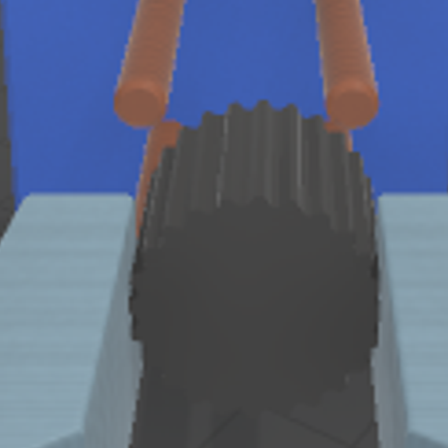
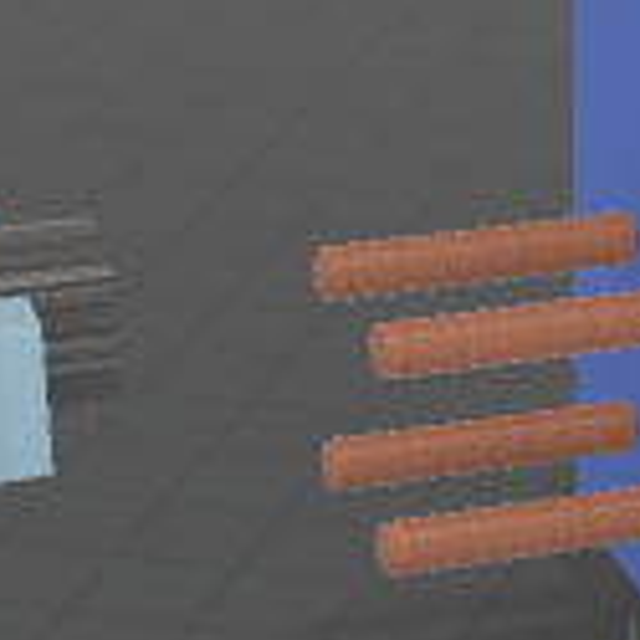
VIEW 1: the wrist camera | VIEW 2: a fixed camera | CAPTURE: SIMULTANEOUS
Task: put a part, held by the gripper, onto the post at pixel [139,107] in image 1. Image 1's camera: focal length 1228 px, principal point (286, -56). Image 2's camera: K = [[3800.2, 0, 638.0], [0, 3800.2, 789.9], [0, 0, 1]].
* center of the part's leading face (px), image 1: (260, 202)
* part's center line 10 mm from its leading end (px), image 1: (257, 280)
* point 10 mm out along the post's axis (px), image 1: (128, 159)
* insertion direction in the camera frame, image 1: [-0.02, -0.33, 0.94]
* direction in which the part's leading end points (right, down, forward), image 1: [0.00, -0.33, 0.94]
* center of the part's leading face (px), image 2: (102, 310)
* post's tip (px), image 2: (318, 275)
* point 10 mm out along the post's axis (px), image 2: (217, 287)
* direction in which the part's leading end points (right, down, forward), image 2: [0.95, -0.15, 0.27]
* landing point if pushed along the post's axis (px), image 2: (348, 280)
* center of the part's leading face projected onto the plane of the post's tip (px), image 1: (261, 70)

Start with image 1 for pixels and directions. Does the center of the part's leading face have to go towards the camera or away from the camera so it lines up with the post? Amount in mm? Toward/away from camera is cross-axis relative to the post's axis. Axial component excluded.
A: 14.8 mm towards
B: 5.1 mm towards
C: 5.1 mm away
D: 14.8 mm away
C

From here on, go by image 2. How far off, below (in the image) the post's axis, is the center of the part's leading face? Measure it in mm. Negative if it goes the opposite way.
0.8
